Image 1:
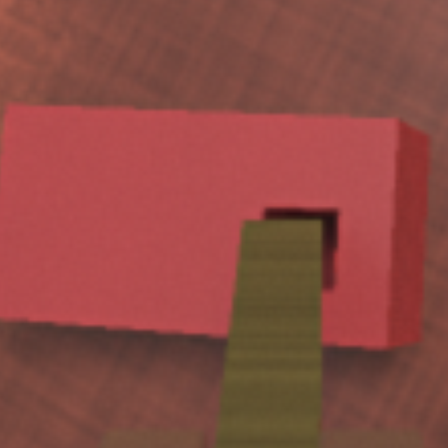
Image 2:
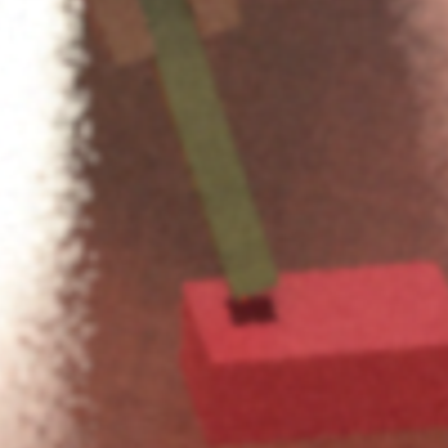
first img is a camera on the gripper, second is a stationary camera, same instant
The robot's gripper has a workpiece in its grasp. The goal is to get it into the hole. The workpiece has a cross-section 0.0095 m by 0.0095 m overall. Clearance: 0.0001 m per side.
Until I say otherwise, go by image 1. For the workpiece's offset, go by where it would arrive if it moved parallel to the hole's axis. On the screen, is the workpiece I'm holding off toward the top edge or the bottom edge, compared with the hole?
bottom
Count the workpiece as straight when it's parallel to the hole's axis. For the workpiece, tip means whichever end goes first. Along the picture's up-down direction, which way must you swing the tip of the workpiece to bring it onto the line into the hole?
Downward
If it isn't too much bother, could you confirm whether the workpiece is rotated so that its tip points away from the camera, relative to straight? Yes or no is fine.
Yes
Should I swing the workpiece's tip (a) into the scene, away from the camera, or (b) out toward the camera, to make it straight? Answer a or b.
b
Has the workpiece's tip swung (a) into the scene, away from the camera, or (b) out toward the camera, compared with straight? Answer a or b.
a
